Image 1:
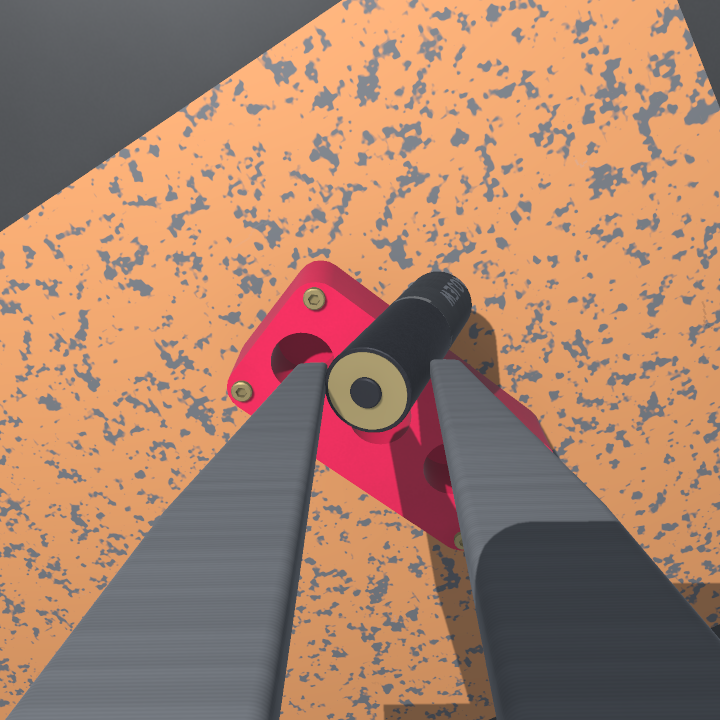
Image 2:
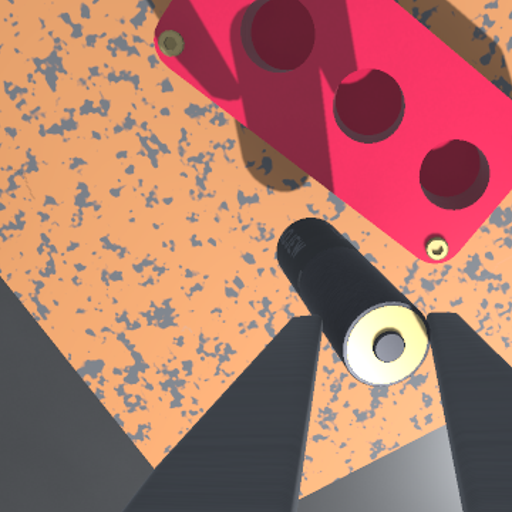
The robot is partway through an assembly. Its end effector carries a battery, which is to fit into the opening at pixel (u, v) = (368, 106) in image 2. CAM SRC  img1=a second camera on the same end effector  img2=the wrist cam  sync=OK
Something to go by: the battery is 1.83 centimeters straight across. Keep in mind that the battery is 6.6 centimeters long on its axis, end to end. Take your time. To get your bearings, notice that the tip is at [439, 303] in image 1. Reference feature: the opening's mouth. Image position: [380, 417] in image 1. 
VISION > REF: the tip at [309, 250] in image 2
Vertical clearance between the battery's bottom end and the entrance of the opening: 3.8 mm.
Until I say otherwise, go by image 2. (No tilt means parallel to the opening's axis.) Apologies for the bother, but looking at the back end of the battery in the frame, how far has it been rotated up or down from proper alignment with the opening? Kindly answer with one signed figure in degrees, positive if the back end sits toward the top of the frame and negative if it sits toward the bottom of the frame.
-2°
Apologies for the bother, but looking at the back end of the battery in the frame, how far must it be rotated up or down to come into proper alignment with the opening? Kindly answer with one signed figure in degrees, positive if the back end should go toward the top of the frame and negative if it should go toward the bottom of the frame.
+2°
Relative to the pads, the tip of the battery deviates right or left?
left
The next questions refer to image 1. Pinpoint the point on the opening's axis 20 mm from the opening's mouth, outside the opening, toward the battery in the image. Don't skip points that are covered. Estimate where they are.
[381, 450]
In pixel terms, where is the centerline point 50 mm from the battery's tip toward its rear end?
[388, 365]
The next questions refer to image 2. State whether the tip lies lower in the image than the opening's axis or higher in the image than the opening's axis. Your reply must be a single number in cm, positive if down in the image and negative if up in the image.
3.7
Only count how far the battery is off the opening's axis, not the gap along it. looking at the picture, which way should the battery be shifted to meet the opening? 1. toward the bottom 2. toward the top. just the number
2
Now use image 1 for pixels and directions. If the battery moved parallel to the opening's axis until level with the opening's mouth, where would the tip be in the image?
[438, 299]
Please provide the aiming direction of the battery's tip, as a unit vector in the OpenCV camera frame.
[0.32, -0.34, 0.89]
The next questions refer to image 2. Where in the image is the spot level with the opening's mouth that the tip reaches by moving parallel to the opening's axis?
[310, 246]
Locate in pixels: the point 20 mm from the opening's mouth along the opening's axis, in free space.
[368, 113]
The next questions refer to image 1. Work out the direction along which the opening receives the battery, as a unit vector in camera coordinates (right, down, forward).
[0.01, -0.39, 0.92]
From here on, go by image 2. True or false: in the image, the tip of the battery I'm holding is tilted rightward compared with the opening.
False
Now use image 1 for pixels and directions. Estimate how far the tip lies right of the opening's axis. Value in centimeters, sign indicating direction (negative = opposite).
2.1
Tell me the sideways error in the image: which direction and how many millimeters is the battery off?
Right, 21 mm
